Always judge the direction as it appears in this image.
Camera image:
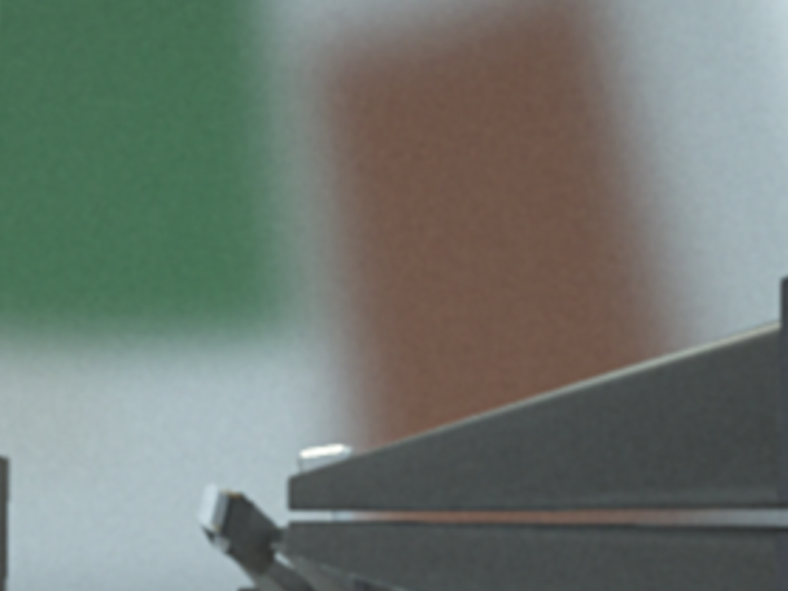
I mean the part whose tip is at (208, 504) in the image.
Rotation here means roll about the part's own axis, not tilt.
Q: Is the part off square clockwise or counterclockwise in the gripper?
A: clockwise

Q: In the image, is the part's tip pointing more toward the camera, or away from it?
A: toward
